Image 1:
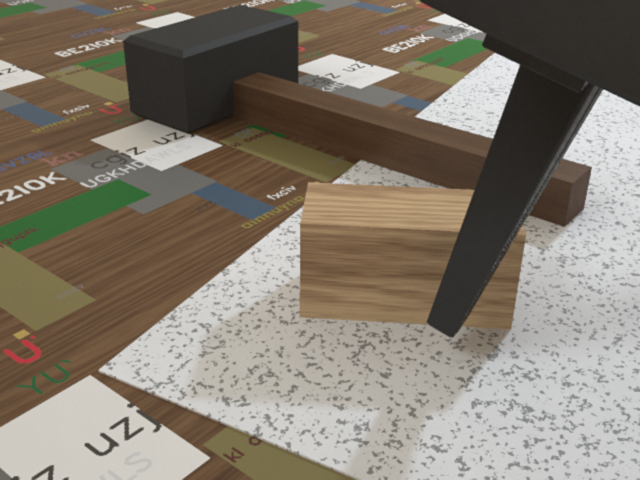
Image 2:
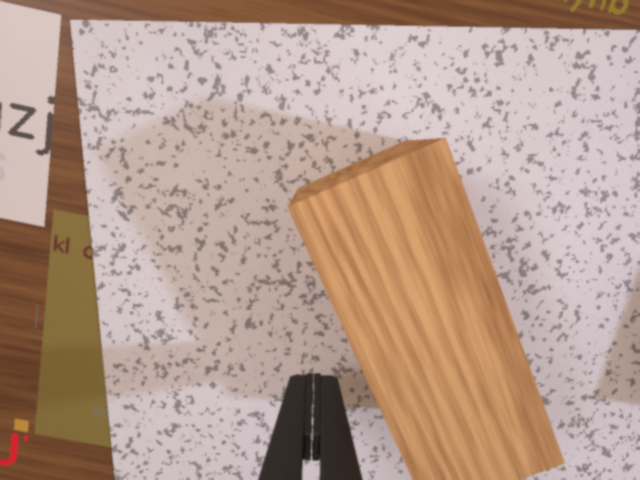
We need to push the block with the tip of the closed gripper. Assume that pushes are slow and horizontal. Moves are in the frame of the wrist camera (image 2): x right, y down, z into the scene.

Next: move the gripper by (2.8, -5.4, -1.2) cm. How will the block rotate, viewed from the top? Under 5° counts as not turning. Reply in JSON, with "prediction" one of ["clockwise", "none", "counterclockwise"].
{"prediction": "clockwise"}

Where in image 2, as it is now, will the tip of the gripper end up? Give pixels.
(422, 190)

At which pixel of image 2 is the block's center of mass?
(415, 309)

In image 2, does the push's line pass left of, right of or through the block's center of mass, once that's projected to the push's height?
Left of it

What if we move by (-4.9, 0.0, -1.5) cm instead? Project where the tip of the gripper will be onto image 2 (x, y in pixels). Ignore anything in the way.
(117, 405)

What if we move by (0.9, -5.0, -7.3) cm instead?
(378, 165)
